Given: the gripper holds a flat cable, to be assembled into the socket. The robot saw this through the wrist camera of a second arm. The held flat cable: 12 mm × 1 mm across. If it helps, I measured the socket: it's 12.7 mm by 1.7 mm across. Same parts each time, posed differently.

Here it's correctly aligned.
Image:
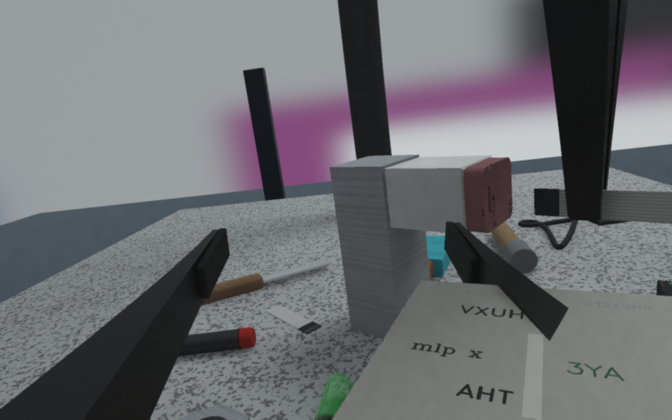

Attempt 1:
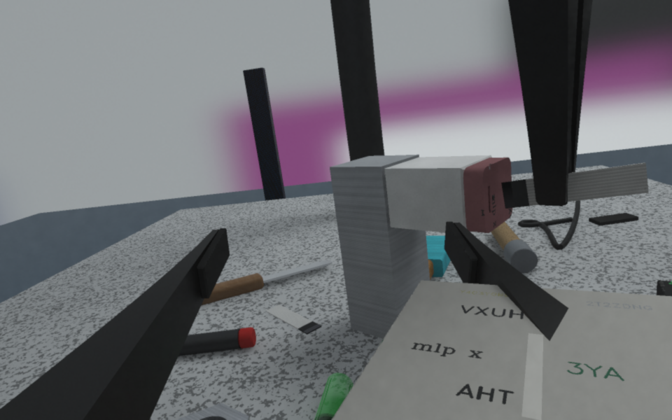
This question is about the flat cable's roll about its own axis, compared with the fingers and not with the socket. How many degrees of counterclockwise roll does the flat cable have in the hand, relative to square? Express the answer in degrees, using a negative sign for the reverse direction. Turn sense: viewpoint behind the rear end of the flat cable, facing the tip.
0.9

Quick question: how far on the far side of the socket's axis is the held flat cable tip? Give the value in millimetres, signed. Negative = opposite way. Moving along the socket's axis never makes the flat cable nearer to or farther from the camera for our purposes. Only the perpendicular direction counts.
-4.5

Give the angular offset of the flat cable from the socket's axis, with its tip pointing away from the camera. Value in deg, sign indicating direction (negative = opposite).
-13.4

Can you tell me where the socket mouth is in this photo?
(489, 199)

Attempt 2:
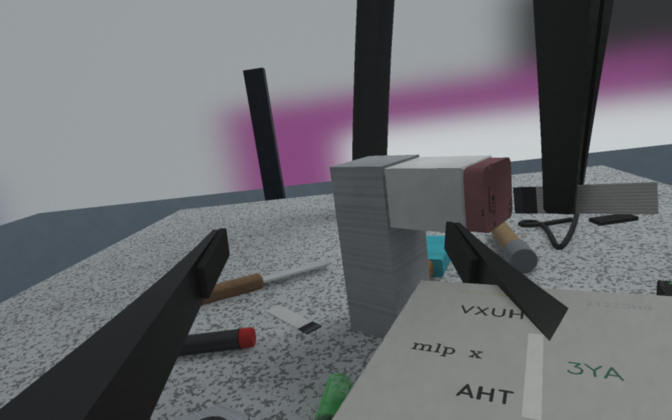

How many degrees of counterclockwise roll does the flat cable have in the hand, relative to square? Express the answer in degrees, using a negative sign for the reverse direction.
7.9

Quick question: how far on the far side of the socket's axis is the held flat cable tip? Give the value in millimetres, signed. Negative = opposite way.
2.2

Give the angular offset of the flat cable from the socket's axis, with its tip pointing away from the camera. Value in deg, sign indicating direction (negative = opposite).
4.2

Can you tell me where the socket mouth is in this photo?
(489, 199)

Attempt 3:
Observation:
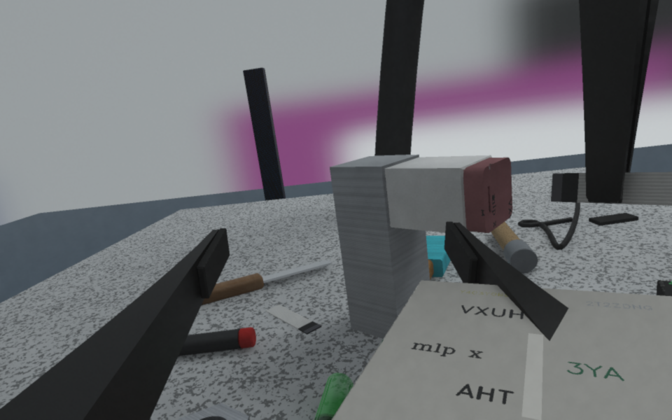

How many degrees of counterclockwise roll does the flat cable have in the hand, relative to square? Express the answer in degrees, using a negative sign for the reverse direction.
0.0

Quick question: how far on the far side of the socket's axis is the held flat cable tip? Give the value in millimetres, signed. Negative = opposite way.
-1.9

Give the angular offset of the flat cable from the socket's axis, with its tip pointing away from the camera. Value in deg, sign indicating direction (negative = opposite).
2.5

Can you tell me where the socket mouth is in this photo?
(489, 199)

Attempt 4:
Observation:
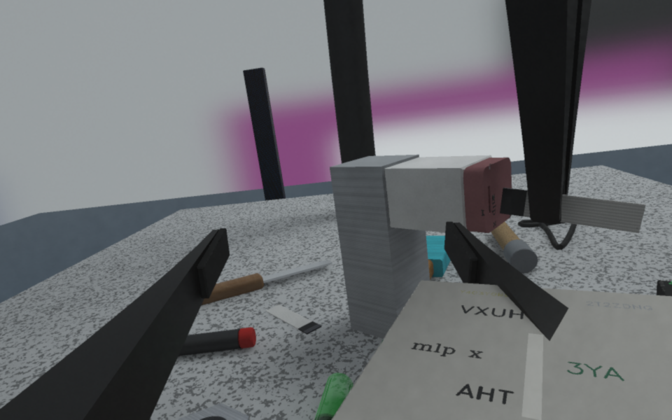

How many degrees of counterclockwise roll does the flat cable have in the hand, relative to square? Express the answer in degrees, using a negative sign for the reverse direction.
-0.8

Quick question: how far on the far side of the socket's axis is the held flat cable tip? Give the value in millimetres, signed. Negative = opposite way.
-3.8

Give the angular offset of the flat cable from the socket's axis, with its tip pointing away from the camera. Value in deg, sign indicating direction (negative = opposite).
-14.9

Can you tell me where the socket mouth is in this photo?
(489, 199)

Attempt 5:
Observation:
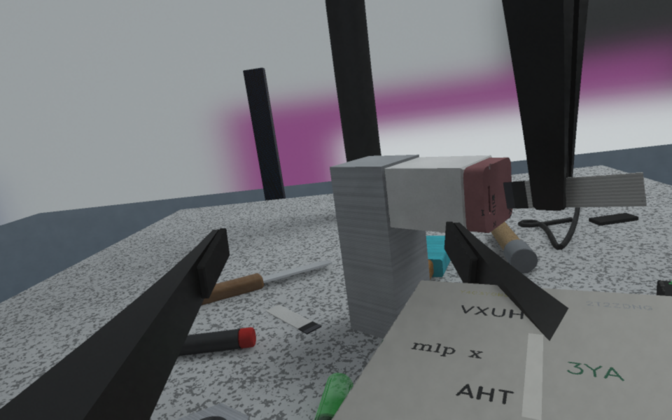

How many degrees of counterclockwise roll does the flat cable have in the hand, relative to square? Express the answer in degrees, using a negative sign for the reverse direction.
-0.7

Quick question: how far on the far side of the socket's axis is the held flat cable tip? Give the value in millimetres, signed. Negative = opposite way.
-4.5

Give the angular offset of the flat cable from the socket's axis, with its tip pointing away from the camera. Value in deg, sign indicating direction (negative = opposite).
12.1

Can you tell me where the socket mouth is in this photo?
(489, 199)

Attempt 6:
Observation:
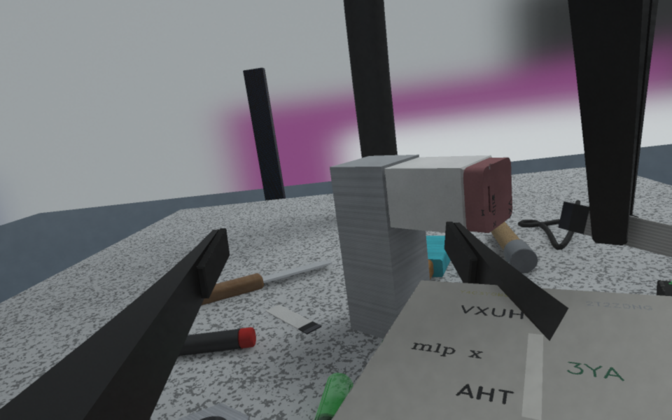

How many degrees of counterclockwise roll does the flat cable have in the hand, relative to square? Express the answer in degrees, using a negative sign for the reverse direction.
0.3

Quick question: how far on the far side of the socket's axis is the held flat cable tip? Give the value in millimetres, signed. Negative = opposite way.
2.5

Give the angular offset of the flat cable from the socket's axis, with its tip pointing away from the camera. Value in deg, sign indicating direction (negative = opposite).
-0.3

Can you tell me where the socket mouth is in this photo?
(489, 199)

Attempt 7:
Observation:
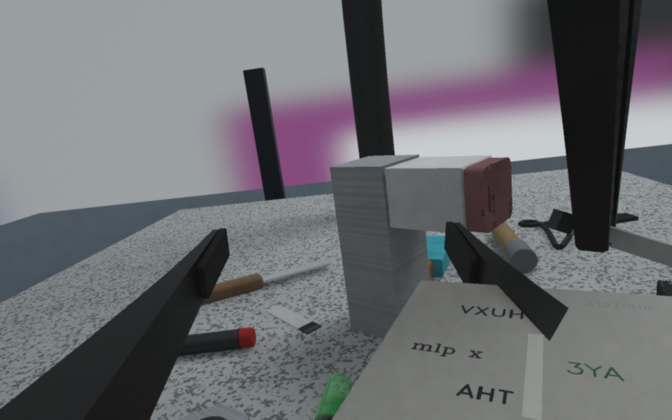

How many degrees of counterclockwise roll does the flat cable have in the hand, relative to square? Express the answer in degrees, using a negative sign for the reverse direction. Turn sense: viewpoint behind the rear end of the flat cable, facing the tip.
28.5

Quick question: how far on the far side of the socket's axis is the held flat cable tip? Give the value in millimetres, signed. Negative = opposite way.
1.7

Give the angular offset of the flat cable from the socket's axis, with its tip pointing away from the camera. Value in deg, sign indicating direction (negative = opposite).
-17.1

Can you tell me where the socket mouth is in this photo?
(489, 199)
